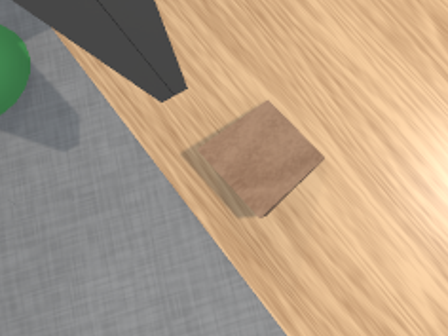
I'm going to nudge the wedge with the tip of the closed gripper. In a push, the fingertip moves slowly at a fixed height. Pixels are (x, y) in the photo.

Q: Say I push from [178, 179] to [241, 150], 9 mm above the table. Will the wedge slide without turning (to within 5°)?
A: No.
